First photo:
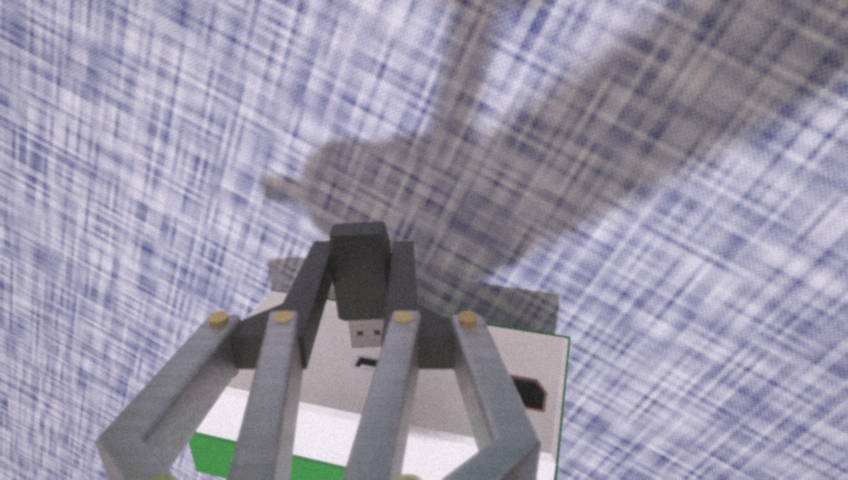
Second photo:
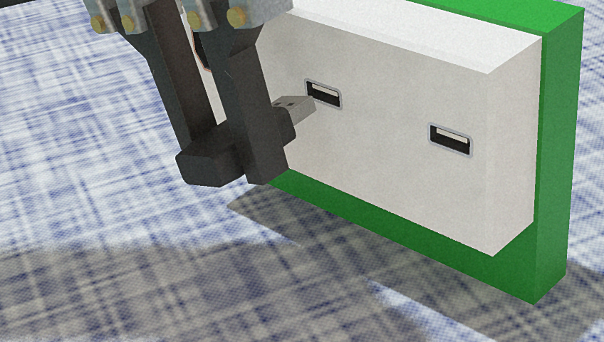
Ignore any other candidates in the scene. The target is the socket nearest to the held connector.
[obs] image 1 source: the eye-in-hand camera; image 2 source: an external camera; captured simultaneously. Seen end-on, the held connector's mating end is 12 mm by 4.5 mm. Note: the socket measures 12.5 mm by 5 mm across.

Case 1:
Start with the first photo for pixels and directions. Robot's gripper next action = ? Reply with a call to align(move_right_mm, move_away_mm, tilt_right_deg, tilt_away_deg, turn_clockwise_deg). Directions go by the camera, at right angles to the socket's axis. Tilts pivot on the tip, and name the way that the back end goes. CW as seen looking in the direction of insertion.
align(0.8, 1.5, 3, -2, 15)
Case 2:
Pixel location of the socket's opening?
[375, 364]
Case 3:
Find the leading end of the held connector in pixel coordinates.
[371, 343]
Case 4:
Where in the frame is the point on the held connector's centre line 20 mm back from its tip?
[364, 289]
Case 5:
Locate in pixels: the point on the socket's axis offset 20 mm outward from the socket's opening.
[372, 314]
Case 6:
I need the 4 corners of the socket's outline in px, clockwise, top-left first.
[360, 356], [395, 363], [390, 373], [354, 366]
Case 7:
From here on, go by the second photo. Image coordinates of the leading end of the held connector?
[299, 102]
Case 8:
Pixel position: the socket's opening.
[323, 93]
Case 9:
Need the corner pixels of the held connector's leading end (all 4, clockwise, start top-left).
[282, 95], [312, 95], [317, 110], [286, 109]
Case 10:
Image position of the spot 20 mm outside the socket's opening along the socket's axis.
[274, 123]
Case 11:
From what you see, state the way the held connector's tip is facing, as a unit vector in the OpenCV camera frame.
[0.64, -0.47, 0.61]
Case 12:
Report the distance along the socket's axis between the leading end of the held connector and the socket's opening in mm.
10 mm
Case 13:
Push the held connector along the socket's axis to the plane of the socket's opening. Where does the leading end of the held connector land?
[323, 88]
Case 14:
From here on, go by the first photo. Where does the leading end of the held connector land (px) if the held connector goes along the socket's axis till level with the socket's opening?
[372, 367]
